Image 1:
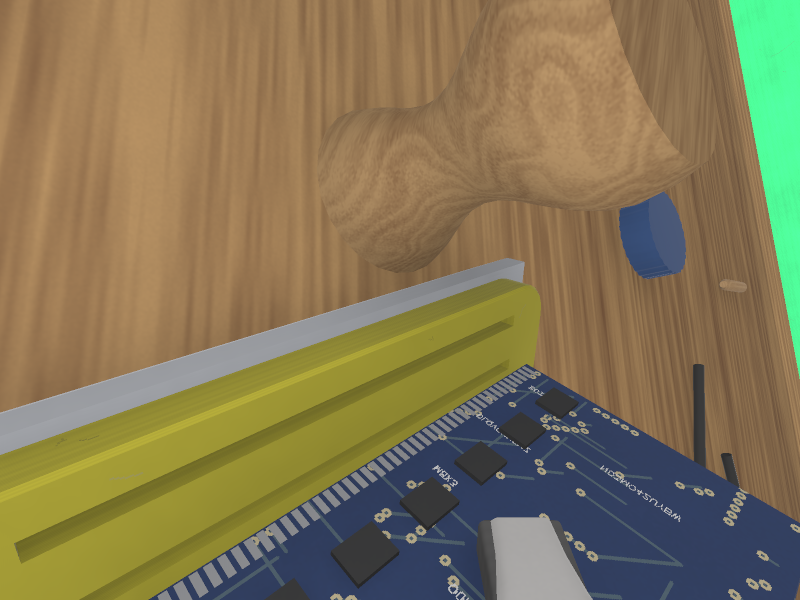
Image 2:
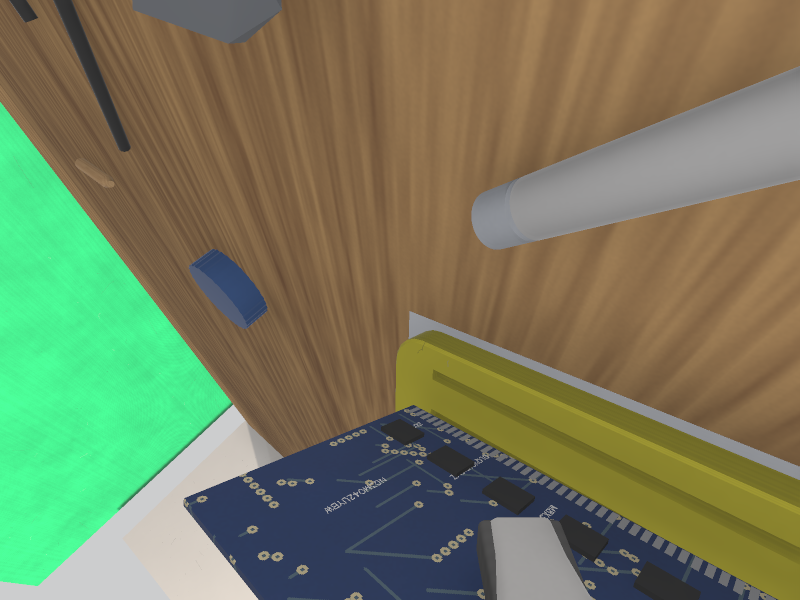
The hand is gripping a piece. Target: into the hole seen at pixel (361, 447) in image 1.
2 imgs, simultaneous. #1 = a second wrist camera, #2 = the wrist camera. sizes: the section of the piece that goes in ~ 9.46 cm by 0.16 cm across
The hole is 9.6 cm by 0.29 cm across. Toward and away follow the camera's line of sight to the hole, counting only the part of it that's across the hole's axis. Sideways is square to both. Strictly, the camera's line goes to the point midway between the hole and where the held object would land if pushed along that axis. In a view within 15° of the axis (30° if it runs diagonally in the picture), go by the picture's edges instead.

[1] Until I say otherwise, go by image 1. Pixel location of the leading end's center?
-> (387, 452)
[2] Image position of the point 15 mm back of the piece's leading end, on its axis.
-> (447, 506)
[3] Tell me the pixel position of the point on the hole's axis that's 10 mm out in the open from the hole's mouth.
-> (400, 475)
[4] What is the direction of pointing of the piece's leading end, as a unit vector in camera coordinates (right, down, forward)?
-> [-0.68, -0.42, 0.60]
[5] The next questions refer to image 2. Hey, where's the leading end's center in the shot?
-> (591, 503)
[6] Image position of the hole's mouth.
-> (616, 518)
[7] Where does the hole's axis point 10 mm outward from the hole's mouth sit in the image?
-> (595, 549)
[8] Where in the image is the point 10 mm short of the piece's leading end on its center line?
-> (570, 526)
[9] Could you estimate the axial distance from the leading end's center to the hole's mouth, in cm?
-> 0.21 cm
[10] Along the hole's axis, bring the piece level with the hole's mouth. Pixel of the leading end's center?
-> (595, 497)
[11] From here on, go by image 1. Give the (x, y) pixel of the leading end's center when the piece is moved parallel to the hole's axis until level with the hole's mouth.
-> (380, 447)
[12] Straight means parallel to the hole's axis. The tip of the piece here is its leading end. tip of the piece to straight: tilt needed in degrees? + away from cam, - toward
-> +7°
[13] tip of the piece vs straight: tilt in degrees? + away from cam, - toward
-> -7°
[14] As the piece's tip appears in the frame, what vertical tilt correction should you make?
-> Tip tilted down
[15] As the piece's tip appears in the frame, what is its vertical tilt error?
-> Tip tilted up
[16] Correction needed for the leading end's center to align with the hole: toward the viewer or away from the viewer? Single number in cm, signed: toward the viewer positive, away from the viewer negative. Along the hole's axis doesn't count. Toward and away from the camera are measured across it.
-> 0.46
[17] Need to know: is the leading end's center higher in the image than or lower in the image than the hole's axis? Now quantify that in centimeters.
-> Higher, 0.20 cm
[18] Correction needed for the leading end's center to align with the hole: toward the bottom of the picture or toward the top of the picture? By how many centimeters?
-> Down, 0.20 cm
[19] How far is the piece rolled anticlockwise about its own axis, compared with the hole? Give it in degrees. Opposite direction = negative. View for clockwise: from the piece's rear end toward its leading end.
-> 1
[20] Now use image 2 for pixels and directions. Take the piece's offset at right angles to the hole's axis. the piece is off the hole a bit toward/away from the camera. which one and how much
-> toward, 1.1 mm
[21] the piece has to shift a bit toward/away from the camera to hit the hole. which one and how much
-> away, 1.1 mm
